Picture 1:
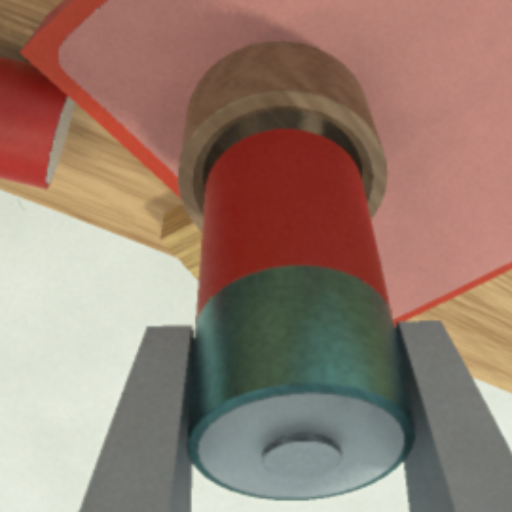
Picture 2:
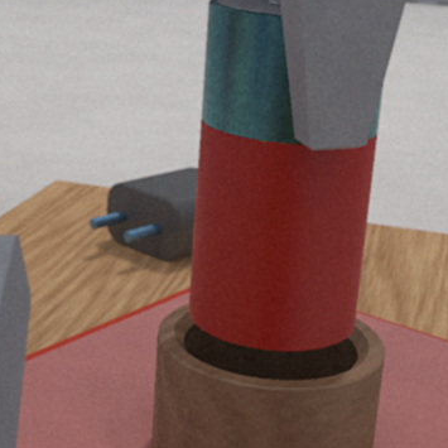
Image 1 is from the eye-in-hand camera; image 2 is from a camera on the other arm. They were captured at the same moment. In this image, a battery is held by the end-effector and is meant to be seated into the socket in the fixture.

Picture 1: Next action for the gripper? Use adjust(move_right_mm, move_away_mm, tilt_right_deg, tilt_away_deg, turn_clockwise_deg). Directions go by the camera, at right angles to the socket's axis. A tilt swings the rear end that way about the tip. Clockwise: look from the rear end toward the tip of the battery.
adjust(0.0, 0.4, 0, 0, 0)
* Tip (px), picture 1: x=284, y=195
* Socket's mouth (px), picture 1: x=283, y=185
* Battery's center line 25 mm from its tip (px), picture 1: x=290, y=278
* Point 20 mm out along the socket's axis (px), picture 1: x=287, y=246
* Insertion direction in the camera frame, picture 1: [0.00, -0.74, 0.67]
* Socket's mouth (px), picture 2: x=271, y=336
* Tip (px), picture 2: x=271, y=316
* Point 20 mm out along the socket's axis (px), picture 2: x=279, y=241
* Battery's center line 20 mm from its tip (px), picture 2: x=280, y=221
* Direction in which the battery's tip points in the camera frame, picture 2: [-0.06, 0.95, 0.31]
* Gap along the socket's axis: 4.2 mm
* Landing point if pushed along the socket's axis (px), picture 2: x=269, y=336
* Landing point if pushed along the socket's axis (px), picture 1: x=283, y=183
